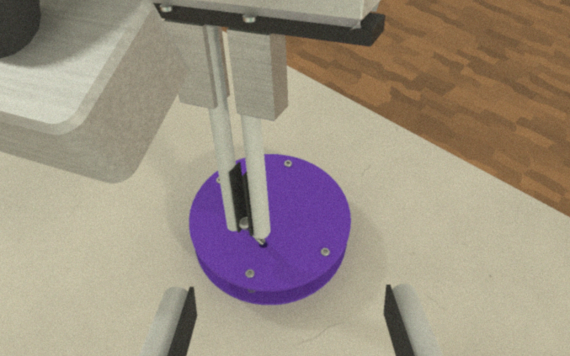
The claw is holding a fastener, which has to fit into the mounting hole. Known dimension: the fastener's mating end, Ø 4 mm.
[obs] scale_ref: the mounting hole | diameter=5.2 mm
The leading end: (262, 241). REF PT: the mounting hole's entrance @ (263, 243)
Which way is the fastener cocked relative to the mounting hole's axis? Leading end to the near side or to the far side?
far side
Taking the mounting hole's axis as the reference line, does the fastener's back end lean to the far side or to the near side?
near side
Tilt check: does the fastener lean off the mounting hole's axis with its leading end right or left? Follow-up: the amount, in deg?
15° right
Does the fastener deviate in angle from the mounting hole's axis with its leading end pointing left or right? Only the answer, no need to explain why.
right
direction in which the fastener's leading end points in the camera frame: [0.22, 0.34, 0.92]
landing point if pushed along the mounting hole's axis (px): (262, 243)
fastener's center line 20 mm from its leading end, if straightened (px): (260, 222)
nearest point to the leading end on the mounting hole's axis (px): (263, 240)
